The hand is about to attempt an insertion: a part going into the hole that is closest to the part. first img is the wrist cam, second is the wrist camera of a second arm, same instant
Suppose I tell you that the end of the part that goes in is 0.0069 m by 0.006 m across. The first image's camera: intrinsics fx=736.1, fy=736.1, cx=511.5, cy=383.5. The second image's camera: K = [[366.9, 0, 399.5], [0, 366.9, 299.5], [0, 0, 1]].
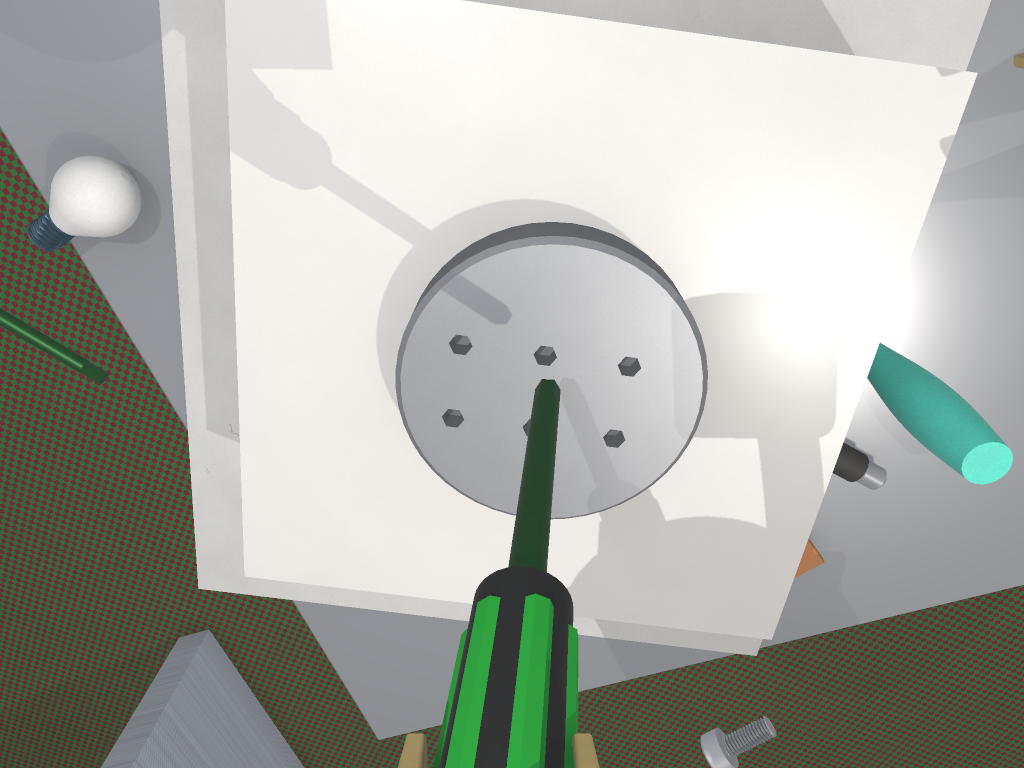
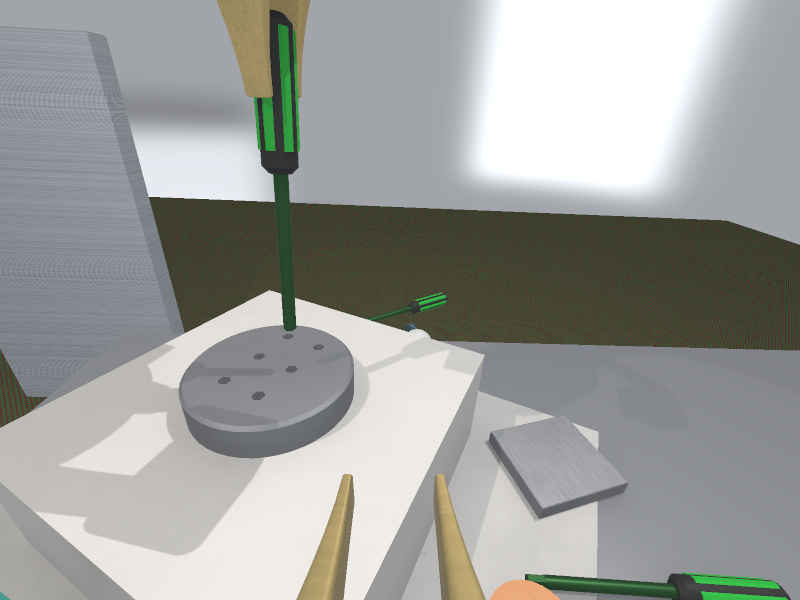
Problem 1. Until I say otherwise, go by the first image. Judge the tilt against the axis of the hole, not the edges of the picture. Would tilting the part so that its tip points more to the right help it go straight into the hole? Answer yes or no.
no
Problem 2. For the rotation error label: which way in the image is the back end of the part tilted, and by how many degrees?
Left, 3°
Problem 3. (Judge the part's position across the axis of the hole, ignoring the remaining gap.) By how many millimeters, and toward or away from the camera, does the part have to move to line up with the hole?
2 mm away from the camera.
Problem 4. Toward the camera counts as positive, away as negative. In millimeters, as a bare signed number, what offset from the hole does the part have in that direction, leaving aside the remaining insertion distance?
2
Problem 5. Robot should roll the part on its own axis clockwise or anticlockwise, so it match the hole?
clockwise
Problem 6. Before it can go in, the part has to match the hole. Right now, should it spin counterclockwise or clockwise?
clockwise
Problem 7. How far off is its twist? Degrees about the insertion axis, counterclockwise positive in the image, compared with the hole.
+7
